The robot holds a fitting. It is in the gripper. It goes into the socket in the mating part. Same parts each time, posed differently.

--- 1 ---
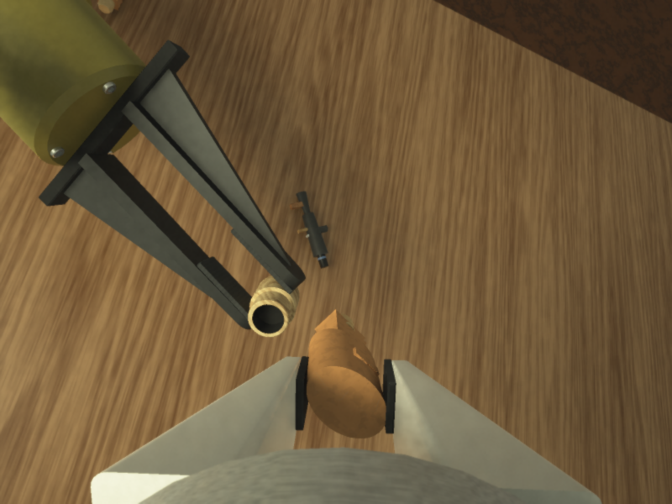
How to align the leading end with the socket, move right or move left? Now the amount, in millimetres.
Left, 27.2 mm

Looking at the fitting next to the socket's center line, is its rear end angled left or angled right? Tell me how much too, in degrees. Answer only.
Right, 3.1 deg

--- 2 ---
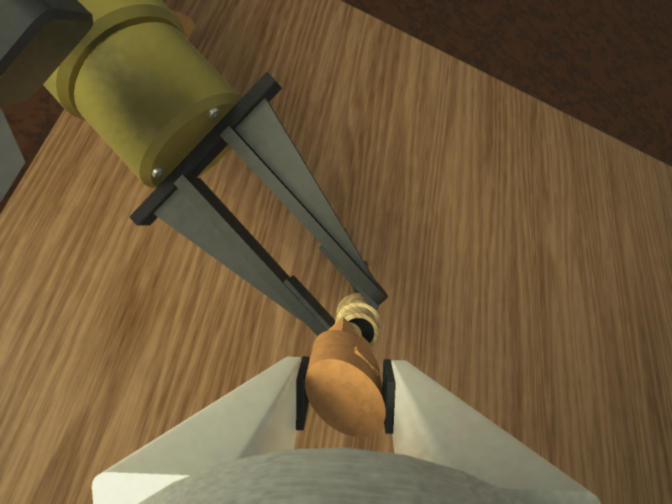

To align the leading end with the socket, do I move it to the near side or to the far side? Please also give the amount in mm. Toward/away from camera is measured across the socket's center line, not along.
Far side, 0.8 mm

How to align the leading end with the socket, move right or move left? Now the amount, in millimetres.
Right, 4.3 mm

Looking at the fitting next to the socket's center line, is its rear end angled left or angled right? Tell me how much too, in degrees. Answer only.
Left, 0.1 deg

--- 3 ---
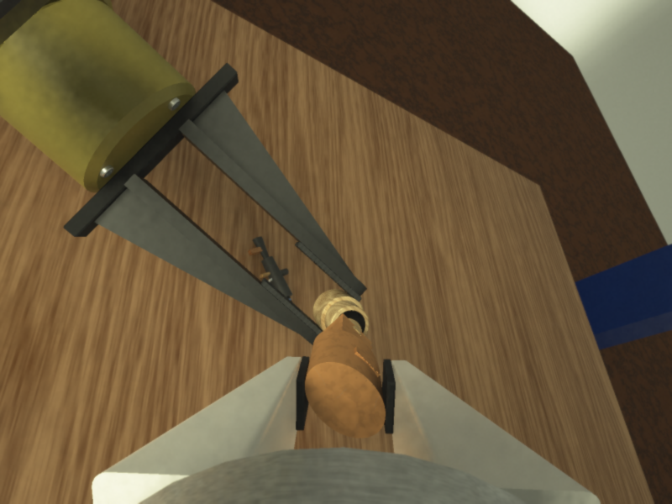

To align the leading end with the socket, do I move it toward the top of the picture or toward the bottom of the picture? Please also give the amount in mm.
Up, 0.9 mm

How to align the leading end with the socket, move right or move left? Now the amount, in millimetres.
Right, 1.7 mm

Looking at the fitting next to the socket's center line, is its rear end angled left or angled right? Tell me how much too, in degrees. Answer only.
Left, 18.1 deg

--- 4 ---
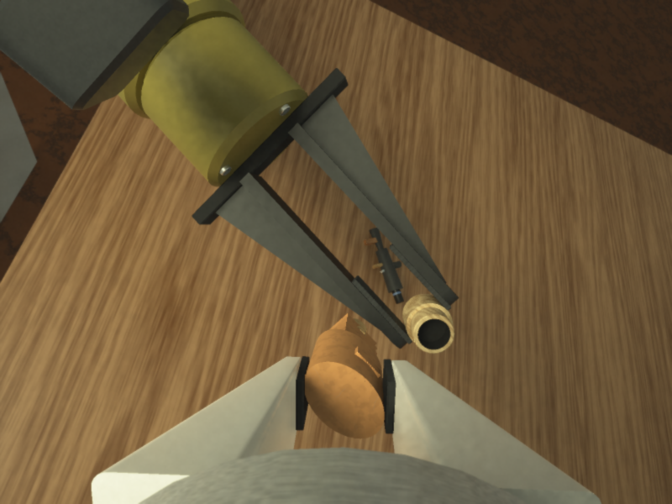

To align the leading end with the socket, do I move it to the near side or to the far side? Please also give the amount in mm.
Far side, 9.9 mm

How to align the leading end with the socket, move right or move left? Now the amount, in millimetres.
Right, 29.8 mm

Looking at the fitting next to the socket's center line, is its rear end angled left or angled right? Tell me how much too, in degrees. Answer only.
Left, 2.7 deg

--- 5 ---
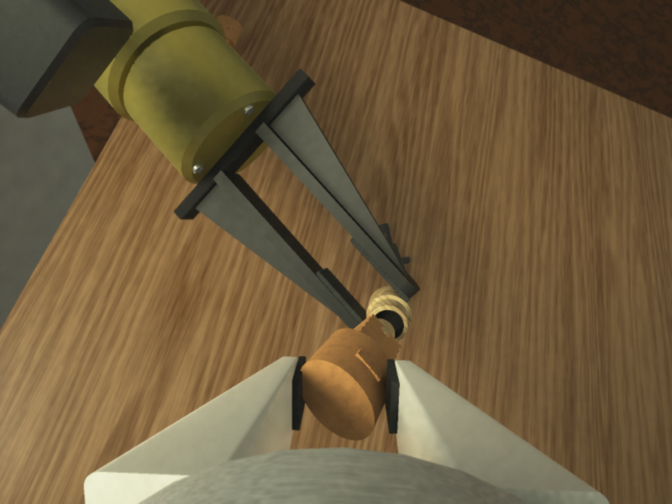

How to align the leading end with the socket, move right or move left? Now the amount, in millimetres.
Right, 2.0 mm

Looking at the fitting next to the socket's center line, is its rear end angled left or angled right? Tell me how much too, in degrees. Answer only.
Left, 10.5 deg

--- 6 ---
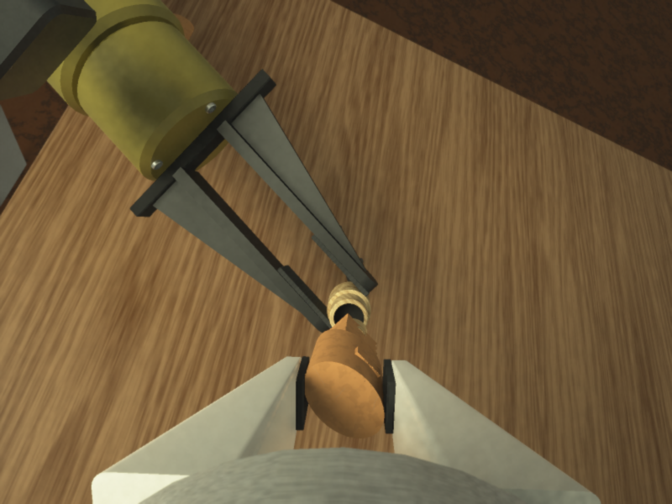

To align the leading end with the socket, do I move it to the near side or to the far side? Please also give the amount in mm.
Near side, 1.1 mm

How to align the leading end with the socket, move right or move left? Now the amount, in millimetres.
Left, 1.7 mm

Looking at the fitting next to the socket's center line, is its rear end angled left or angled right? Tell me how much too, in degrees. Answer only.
Left, 2.8 deg

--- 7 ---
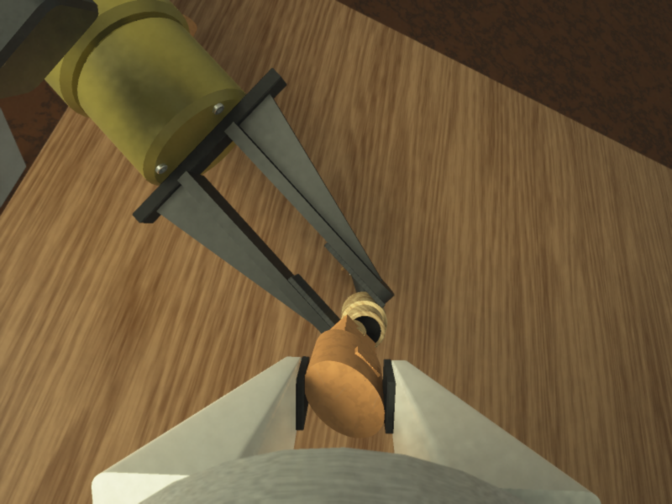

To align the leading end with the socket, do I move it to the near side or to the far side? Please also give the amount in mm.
Far side, 0.5 mm

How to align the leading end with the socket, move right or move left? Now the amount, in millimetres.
Right, 4.9 mm

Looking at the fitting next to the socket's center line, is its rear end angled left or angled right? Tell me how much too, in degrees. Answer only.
Left, 2.4 deg

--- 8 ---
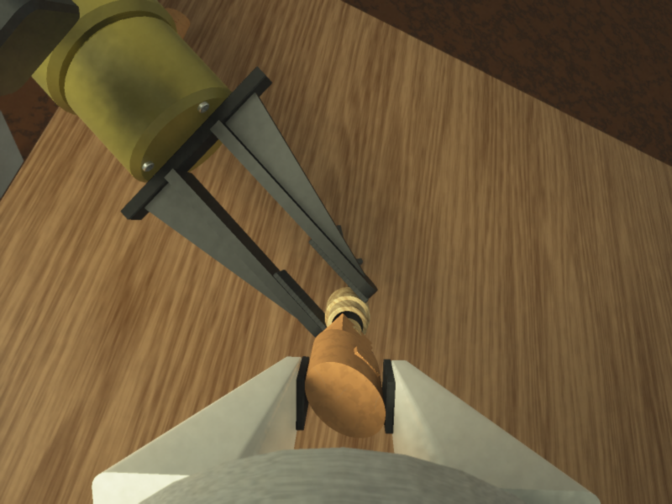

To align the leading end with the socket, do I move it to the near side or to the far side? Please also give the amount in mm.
0.0 mm

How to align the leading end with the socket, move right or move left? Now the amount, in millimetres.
0.0 mm

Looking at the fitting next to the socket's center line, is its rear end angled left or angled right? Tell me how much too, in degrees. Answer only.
0.0 deg
